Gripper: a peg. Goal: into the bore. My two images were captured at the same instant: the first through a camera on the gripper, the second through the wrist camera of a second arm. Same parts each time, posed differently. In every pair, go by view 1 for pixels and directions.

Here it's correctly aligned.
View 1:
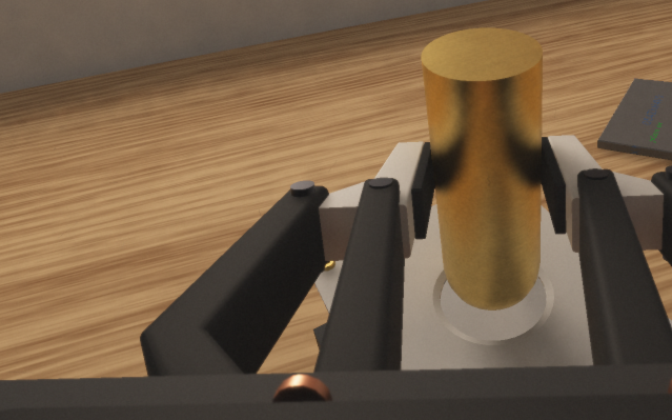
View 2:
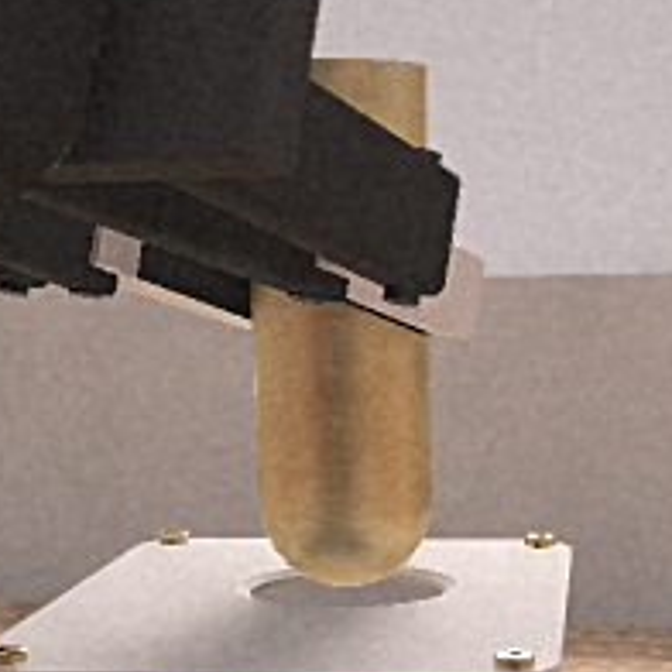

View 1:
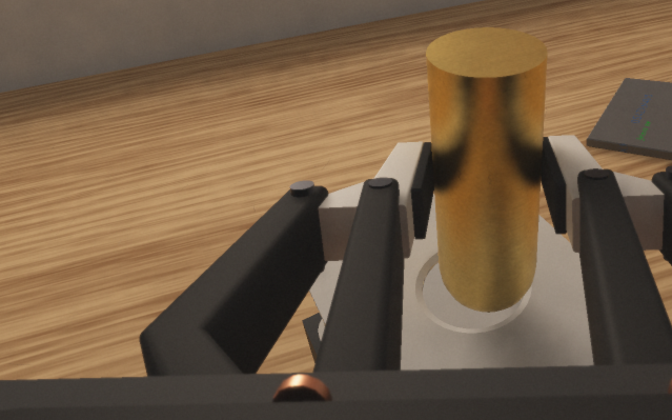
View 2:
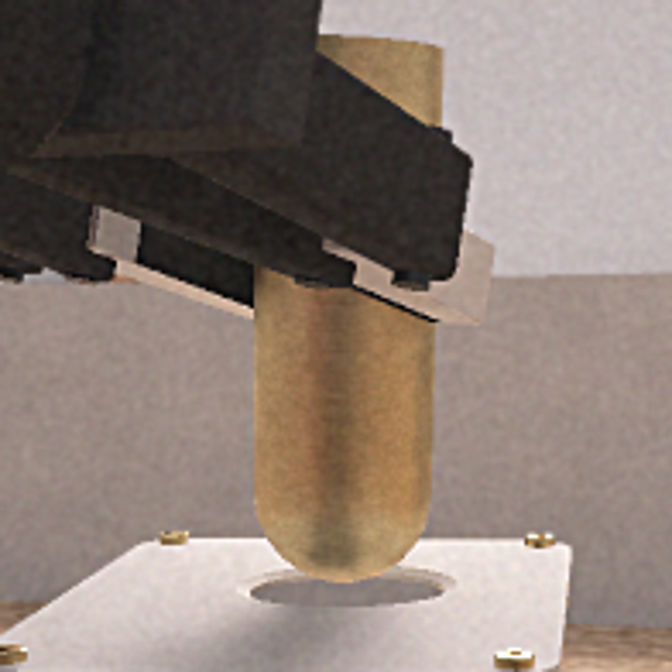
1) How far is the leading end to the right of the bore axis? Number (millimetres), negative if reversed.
4
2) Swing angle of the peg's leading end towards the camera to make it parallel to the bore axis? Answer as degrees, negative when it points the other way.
-1
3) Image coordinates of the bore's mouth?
(473, 283)
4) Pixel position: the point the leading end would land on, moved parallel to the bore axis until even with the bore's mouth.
(487, 300)
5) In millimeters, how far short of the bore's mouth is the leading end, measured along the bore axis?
2 mm

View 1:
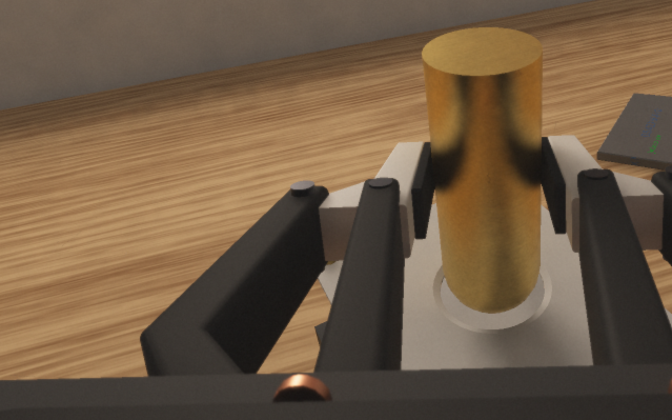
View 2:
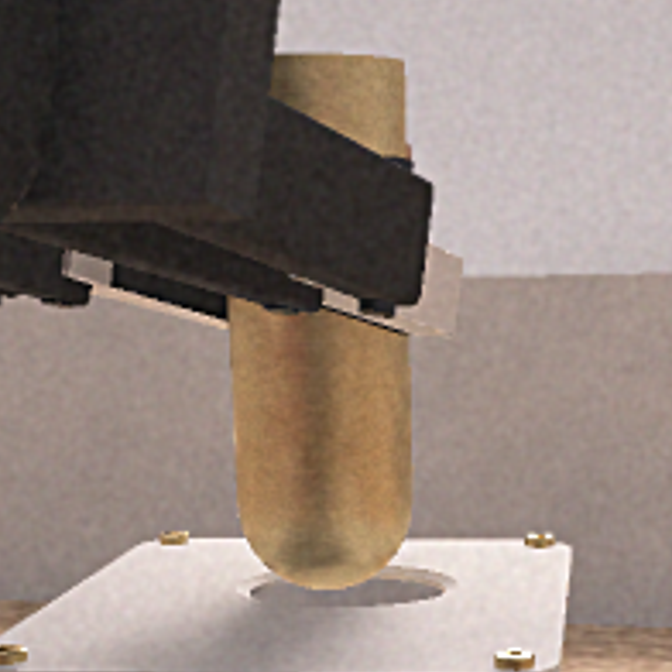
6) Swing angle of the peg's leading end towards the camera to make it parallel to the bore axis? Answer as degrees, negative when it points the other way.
0
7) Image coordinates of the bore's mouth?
(492, 284)
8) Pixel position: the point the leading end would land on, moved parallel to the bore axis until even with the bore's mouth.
(492, 297)
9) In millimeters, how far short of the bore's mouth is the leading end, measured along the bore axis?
0 mm
